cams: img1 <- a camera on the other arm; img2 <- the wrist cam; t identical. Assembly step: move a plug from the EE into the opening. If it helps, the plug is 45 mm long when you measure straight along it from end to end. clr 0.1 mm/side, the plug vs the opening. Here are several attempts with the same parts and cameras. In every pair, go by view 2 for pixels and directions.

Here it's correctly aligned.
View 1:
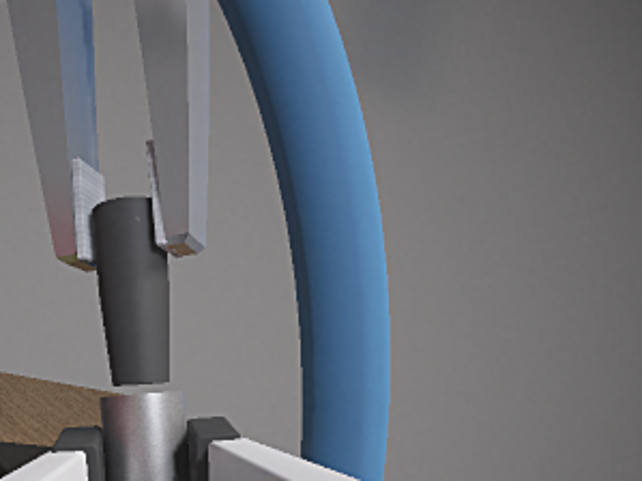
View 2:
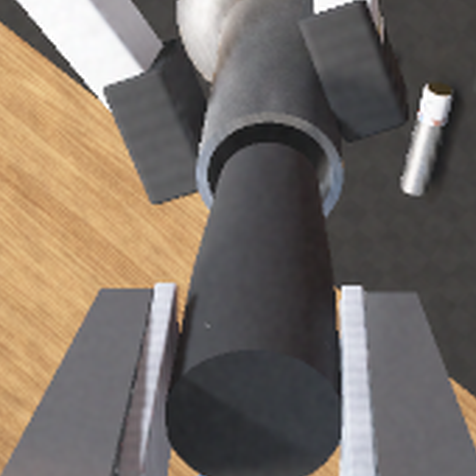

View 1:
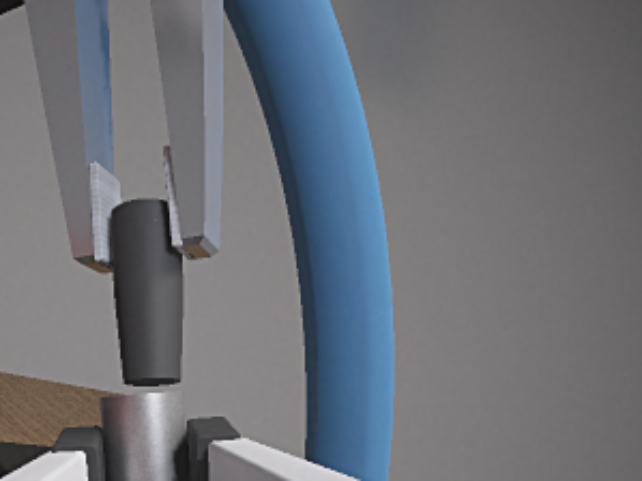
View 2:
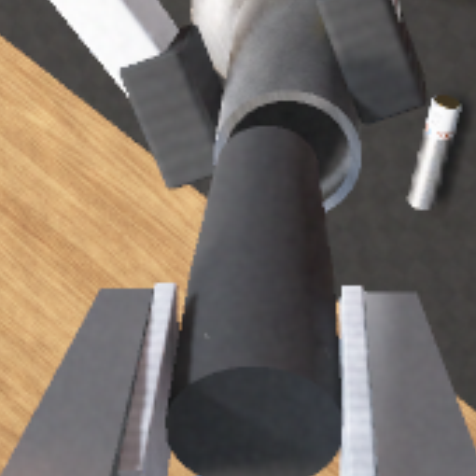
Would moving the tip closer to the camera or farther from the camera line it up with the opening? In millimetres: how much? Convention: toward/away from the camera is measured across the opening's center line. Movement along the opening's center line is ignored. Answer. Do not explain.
0.3 mm closer

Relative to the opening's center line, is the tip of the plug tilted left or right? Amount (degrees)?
1° left

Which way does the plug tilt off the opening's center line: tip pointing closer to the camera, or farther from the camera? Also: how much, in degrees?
8° closer

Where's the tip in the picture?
(267, 167)

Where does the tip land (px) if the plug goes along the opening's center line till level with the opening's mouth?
(267, 158)

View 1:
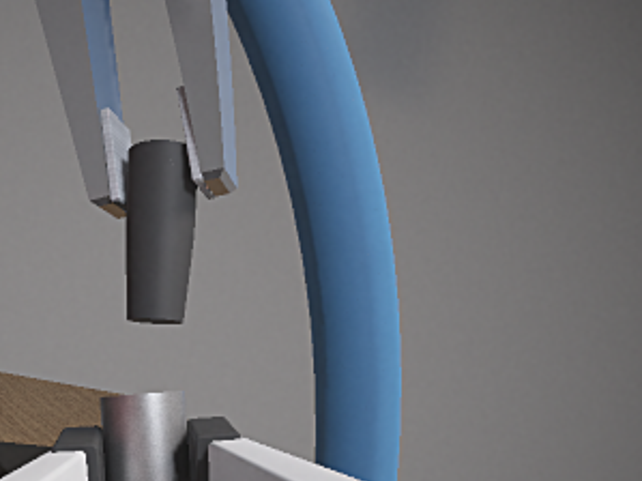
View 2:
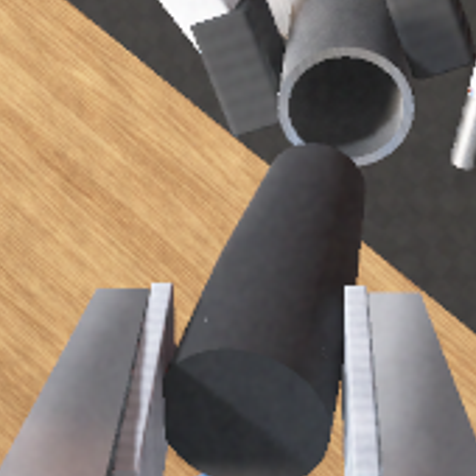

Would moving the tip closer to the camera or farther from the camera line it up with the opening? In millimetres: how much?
3.0 mm closer

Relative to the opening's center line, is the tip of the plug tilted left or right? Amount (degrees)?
8° right

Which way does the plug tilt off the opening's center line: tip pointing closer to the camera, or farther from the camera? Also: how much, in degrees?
1° closer

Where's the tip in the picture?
(316, 186)

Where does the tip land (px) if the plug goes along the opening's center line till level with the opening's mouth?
(320, 124)

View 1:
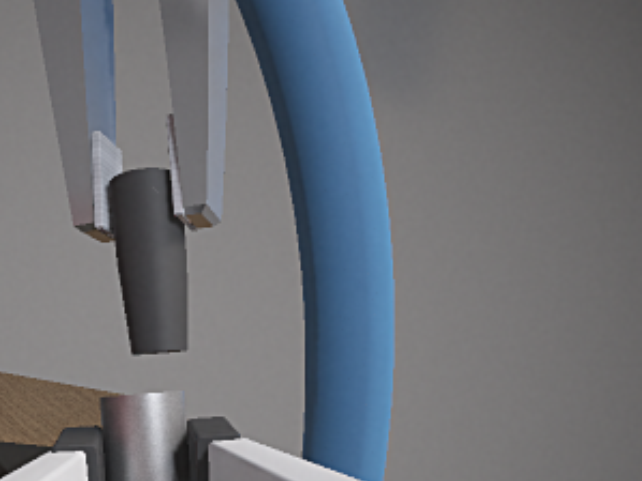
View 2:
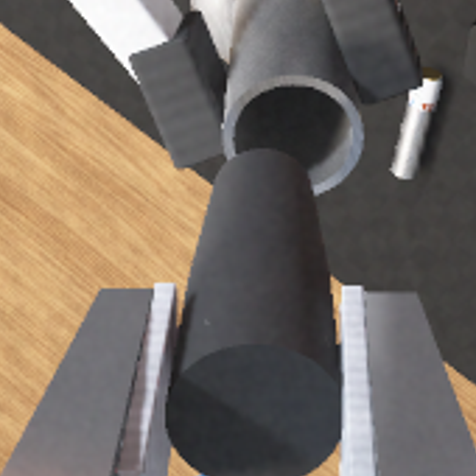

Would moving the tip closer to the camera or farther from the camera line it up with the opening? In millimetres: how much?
3.1 mm closer

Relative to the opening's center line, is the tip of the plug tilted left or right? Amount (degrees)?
0°

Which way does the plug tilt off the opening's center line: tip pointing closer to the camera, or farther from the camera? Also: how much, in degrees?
2° farther

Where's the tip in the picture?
(262, 192)

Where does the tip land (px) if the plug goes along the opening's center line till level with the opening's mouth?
(263, 156)

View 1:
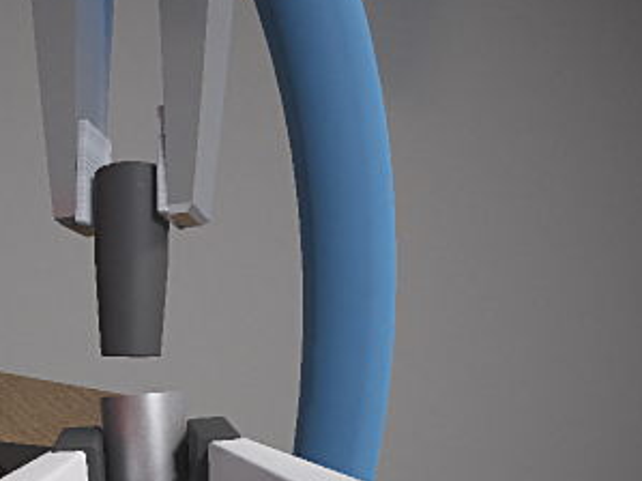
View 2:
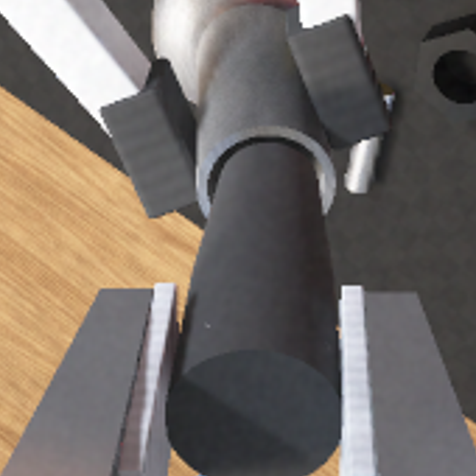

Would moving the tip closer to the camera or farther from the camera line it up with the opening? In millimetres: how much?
5.9 mm farther

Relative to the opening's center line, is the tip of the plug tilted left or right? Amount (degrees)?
5° right

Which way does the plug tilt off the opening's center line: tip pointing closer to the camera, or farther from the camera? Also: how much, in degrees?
0°

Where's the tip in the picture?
(269, 186)

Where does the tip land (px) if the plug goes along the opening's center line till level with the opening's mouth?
(265, 152)

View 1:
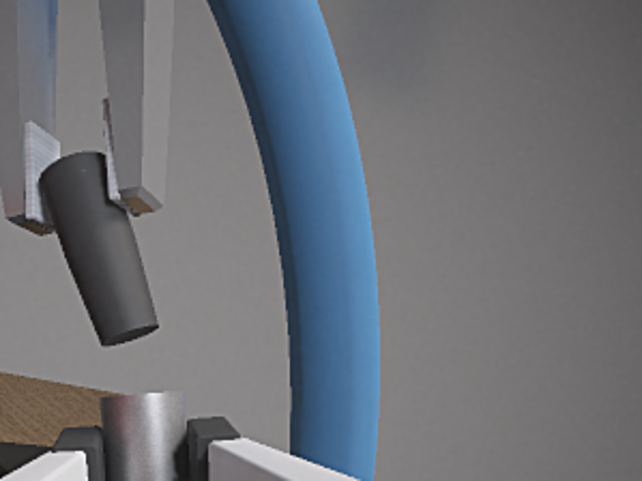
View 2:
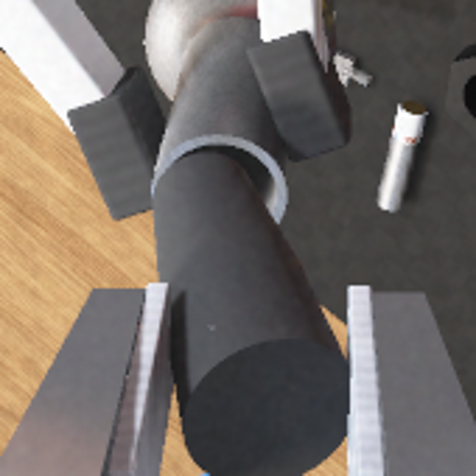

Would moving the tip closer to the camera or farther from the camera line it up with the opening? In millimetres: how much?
7.7 mm farther

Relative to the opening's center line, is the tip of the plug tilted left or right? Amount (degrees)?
14° left

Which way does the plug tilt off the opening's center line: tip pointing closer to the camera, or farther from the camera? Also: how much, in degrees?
4° farther

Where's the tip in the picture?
(202, 197)

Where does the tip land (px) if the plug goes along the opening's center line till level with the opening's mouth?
(210, 149)
